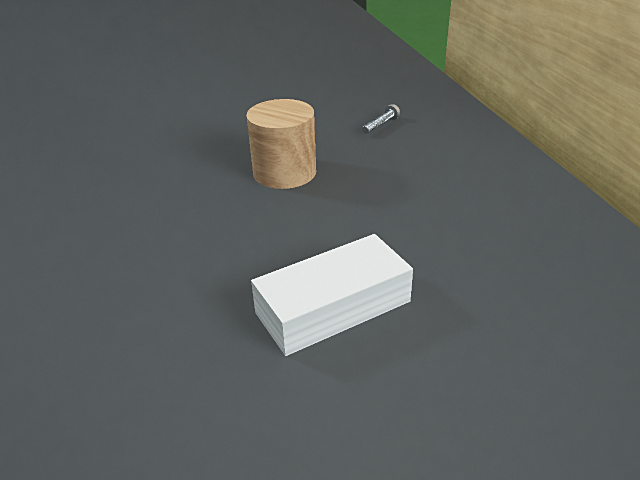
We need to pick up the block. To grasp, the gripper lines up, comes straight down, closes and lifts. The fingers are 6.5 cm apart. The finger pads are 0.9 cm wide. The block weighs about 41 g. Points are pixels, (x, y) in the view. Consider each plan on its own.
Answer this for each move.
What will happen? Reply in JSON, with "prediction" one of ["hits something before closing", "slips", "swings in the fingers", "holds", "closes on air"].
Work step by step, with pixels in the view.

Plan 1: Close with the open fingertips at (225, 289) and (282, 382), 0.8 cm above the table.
Way in: clear.
Between the pads: nothing. They close 0.4 cm to the side of it.
Answer: {"prediction": "closes on air"}

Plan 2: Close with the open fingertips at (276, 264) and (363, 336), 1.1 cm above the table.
Way in: clear.
The fingers overlap it by 1.0 cm from their tips.
Width at the pads: 3.3 cm
Once gripped, the pads press on it about 10° from head-on.
Weight: about 41 g
Center of mass: (332, 291), 0.9 cm horizontally from the middle of where it's gripped
The pads can hold that.
Answer: {"prediction": "holds"}
